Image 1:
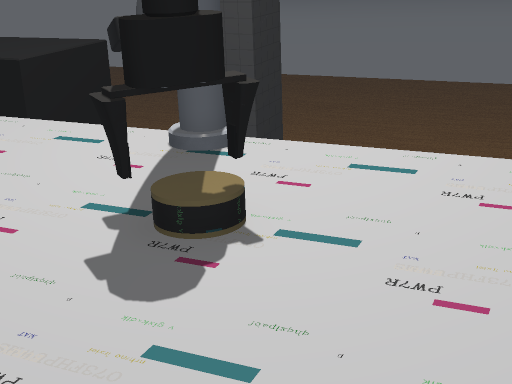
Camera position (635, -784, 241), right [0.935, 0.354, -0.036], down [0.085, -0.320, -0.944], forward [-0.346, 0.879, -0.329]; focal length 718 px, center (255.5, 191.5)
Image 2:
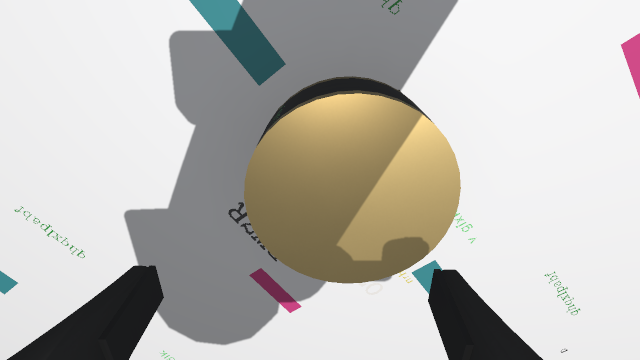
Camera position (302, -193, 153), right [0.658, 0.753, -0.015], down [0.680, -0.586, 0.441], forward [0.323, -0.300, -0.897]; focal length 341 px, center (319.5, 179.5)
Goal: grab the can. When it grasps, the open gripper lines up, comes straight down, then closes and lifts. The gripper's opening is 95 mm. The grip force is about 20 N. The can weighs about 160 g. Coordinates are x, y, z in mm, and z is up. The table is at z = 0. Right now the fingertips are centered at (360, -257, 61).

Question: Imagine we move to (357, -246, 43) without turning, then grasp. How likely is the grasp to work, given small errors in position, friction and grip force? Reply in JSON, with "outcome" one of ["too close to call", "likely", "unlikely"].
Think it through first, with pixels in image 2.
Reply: Open fingertips: (191, 230) and (436, 232)
Their height above the table: 43 mm
Way in: clear.
Between the pads: nothing. They close 8 mm short of it.
Answer: {"outcome": "unlikely"}
